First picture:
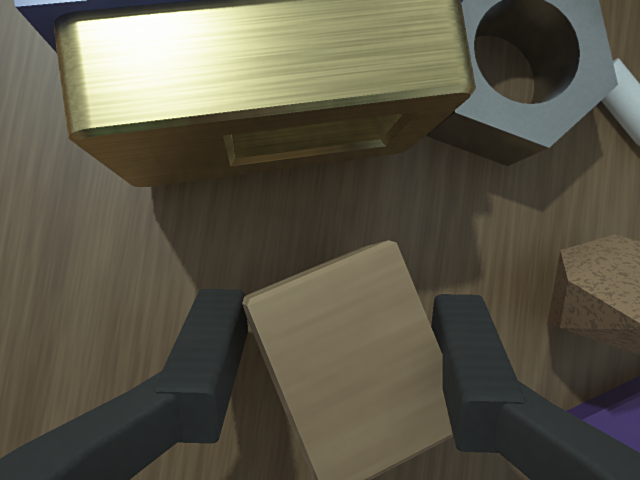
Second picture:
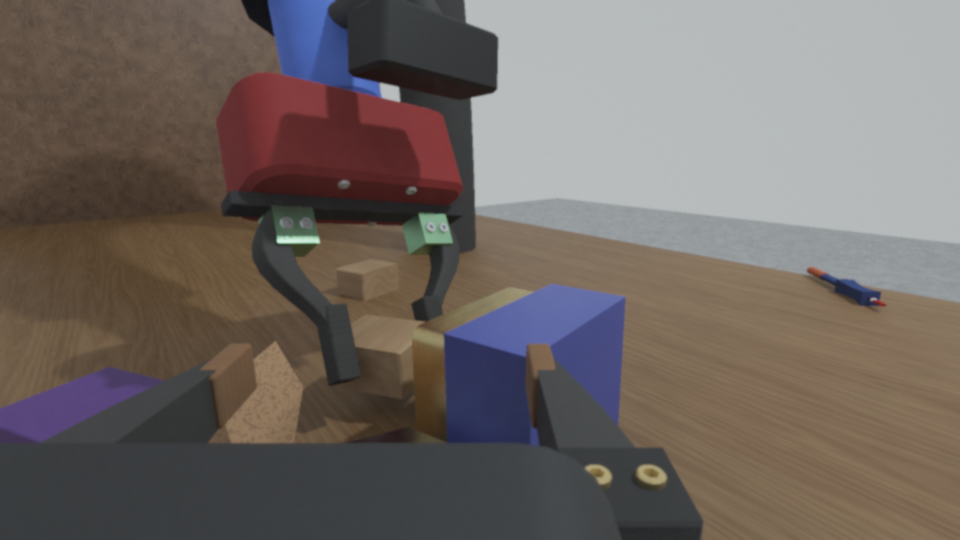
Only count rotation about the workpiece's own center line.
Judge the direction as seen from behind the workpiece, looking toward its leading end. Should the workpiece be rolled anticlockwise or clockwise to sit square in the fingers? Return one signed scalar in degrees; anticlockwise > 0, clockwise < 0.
15

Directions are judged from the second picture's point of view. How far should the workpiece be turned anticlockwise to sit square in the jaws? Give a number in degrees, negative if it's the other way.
-15

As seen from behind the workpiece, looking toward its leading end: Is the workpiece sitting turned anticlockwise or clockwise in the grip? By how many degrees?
15 degrees clockwise
